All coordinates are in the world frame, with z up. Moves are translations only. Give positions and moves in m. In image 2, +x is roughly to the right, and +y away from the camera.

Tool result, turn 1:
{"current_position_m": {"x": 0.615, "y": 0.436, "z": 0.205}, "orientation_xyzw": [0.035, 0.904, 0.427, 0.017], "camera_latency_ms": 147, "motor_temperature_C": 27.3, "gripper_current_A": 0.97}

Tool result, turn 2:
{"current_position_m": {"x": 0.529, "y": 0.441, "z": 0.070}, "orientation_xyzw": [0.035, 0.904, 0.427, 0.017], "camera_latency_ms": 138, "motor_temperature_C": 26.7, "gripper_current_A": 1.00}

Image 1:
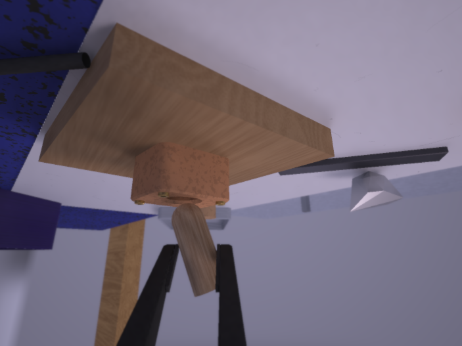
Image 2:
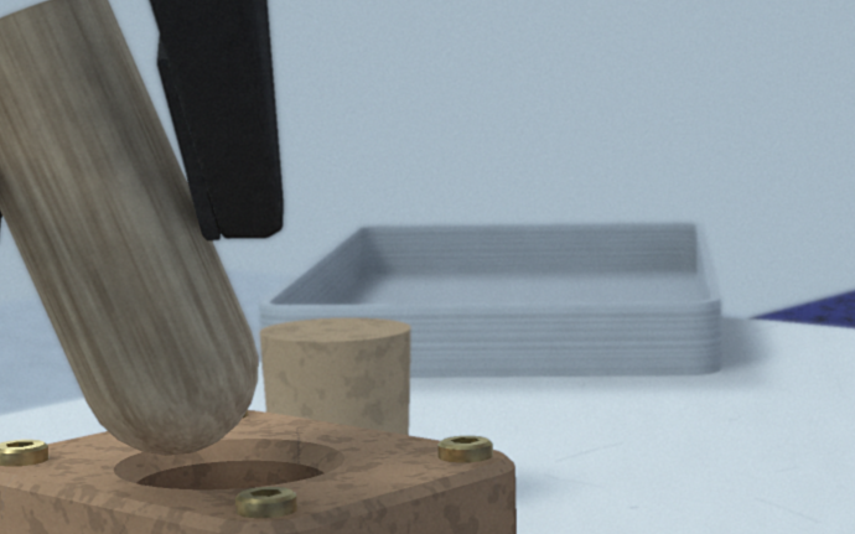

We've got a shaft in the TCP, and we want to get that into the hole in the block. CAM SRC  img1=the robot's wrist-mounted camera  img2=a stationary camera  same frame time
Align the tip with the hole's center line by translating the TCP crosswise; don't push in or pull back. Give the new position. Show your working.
Now at {"x": 0.529, "y": 0.441, "z": 0.070}
Move by {"x": 0.002, "y": 0.005, "z": 0.000}
x: 0.529 + 0.002 = 0.531
y: 0.441 + 0.005 = 0.446
z: 0.070 + 0.000 = 0.070
=> {"x": 0.531, "y": 0.446, "z": 0.070}
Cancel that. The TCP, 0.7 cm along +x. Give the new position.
{"x": 0.536, "y": 0.441, "z": 0.070}
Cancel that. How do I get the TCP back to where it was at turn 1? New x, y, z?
{"x": 0.615, "y": 0.436, "z": 0.205}
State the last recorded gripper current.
1.00 A
